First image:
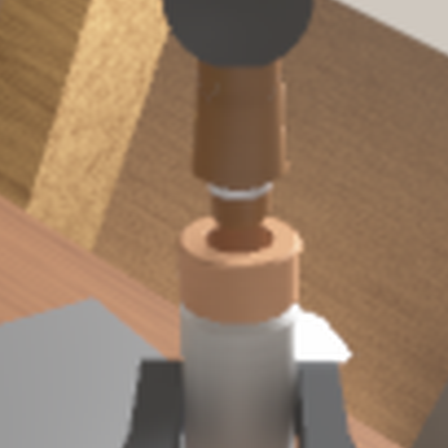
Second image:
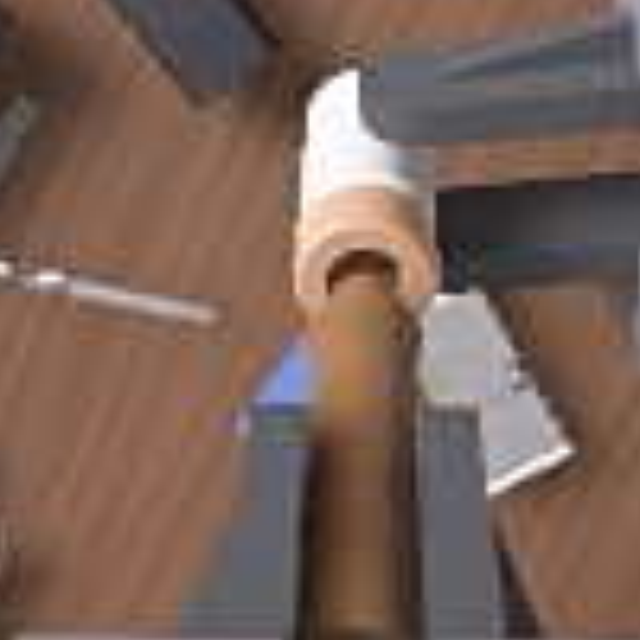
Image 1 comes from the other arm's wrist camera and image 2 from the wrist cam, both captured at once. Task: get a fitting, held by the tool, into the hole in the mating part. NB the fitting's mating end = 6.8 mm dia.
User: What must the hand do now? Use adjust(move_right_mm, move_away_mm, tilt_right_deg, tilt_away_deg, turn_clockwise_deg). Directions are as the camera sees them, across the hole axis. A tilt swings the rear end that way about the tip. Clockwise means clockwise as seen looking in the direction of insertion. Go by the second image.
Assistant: adjust(0.0, 0.0, 0, 0, 0)
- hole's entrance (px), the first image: (238, 237)
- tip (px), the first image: (238, 218)
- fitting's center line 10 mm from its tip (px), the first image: (238, 135)
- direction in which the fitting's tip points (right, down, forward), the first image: [0.00, 0.90, 0.44]
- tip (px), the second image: (366, 297)
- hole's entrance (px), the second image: (366, 283)
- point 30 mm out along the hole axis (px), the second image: (362, 503)
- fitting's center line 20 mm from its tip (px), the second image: (363, 439)
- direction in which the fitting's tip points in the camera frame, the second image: [0.00, -0.52, 0.86]
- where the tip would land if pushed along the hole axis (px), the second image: (366, 283)
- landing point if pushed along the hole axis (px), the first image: (238, 237)
